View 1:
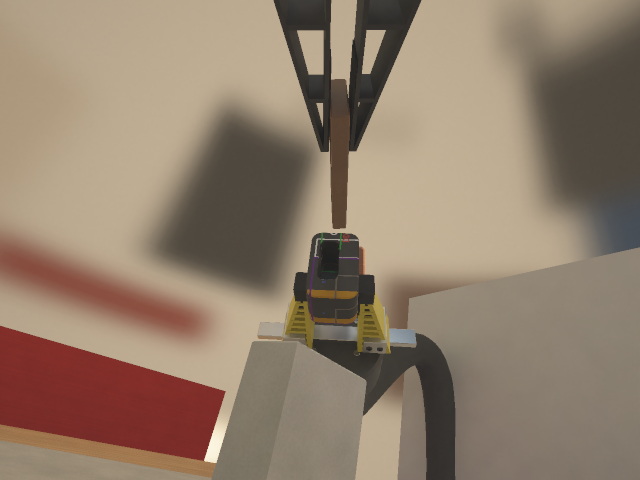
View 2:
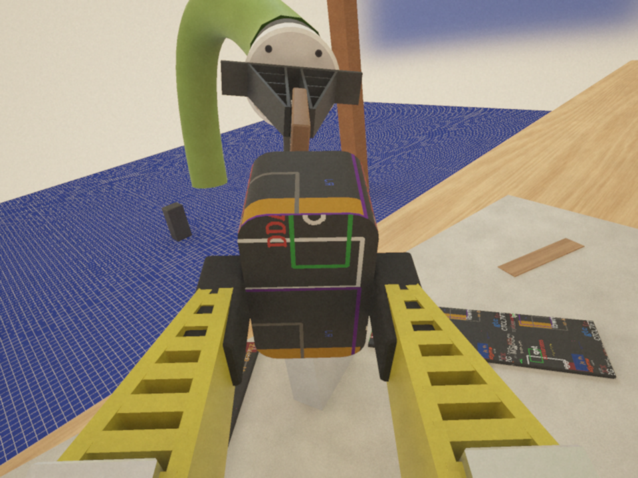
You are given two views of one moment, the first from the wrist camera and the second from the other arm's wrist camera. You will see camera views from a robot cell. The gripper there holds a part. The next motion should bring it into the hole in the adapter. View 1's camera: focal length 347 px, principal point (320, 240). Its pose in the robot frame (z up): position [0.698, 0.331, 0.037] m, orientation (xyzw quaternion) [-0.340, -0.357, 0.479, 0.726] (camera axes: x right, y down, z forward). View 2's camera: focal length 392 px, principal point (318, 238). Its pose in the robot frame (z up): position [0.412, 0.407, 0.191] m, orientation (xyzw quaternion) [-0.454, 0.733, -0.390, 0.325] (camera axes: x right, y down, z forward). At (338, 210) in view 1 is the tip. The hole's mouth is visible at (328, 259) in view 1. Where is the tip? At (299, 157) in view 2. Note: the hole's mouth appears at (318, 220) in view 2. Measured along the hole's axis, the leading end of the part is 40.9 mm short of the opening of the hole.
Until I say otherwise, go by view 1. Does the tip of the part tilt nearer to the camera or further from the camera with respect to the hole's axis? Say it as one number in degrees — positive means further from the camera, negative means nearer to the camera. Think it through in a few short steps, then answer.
Tip at (338, 210)
50 mm back along its center line: (338, 132)
If it were straight, that would be at (337, 123)
The difference has a component of 7.9 px nearer to the camera
At about 1.24 px/mm, that's 7.9 / 1.24 = 6.4 mm
Its tail end leans asin(6.4 / 50) = 7° that way, so its tip points further from the camera
Answer: 7
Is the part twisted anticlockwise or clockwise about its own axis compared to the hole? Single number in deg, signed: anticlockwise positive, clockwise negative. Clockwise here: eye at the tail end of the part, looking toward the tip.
5
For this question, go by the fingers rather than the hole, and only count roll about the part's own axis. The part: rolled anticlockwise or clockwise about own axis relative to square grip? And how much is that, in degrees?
0°
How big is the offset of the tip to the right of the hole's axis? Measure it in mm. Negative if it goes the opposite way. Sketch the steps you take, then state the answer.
Tip at (338, 210), hole at (328, 259)
Gap along the axis ≈ 40.9 mm
Pushed straight in, it lands at (338, 259)
Its miss has a component of 10.1 px to the right
Scale that way ≈ 1.62 px/mm
Offset = 10.1 / 1.62 = 6.2 mm
Answer: 6.2
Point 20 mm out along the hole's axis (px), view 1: (327, 237)
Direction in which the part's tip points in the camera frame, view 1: [0.04, 0.58, 0.82]
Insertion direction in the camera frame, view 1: [0.05, 0.68, 0.73]
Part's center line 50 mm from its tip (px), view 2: (298, 121)
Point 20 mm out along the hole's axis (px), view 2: (317, 185)
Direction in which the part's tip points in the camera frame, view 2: [0.05, 0.53, -0.85]
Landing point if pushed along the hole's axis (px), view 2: (298, 220)
